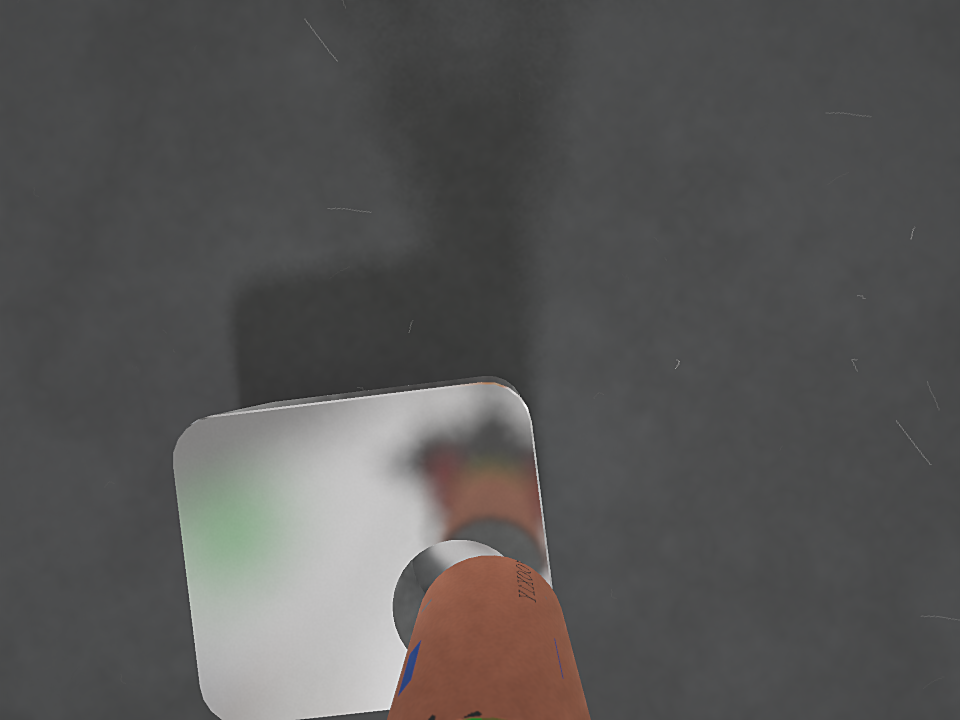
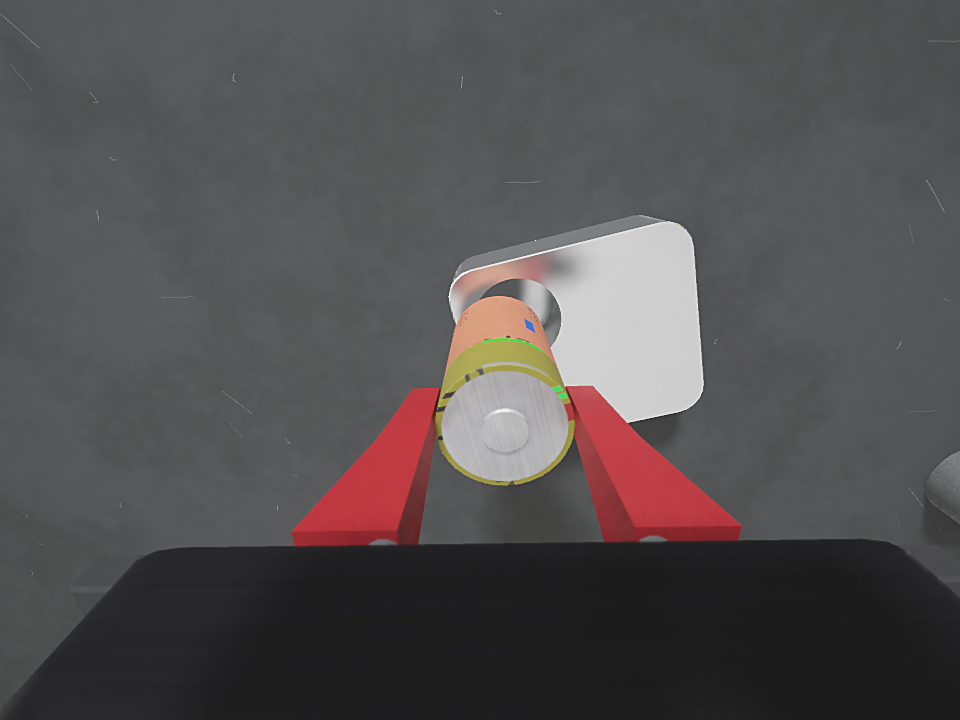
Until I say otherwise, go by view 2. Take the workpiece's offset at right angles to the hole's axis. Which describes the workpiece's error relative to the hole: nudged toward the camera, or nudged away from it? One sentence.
It's nudged away from the camera.
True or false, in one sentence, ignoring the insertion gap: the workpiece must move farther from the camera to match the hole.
False, it must not move farther from the camera.
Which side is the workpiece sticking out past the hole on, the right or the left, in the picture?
left
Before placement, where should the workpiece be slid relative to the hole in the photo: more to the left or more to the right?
It should be slid more to the right.
